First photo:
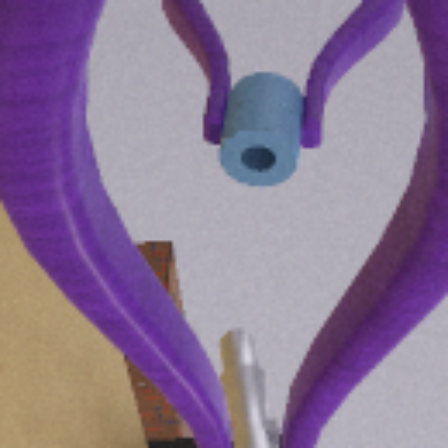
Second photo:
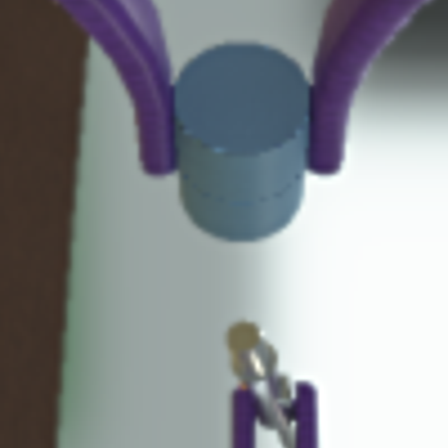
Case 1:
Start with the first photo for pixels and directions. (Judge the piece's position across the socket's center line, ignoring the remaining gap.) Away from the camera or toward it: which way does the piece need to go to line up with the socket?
toward
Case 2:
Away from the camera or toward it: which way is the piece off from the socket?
away
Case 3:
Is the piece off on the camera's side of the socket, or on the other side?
the other side
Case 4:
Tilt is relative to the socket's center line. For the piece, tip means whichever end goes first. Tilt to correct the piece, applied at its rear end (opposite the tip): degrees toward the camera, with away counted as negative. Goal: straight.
-4°
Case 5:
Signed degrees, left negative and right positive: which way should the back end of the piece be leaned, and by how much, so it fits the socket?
-12°
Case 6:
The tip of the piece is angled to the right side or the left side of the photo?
It is angled to the left side.
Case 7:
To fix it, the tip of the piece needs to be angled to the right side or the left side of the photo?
It needs to be angled to the right side.
